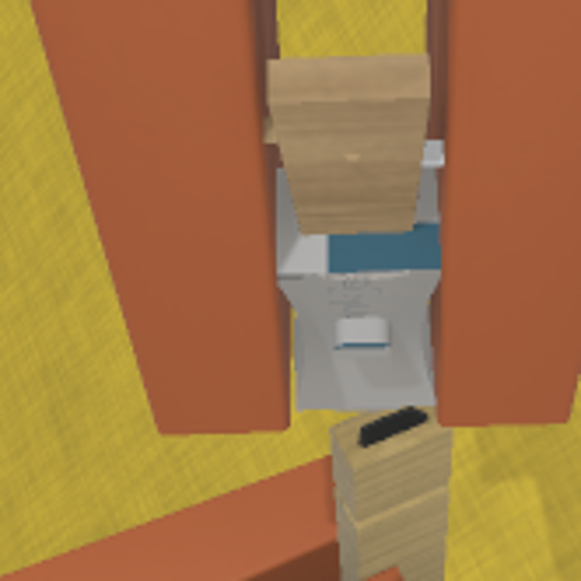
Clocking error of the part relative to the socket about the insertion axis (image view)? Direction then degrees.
CW 24 deg

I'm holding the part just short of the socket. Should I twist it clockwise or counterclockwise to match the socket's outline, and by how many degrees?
Counterclockwise, 24 degrees.

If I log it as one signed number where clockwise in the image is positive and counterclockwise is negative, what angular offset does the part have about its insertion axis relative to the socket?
24°

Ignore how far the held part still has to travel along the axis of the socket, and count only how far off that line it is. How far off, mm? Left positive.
2 mm

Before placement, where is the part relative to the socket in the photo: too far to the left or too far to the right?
It's too far to the left.

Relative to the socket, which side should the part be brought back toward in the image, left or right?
Right

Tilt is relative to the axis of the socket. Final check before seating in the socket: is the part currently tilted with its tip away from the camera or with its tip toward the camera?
It is tilted with its tip 10° away from the camera.
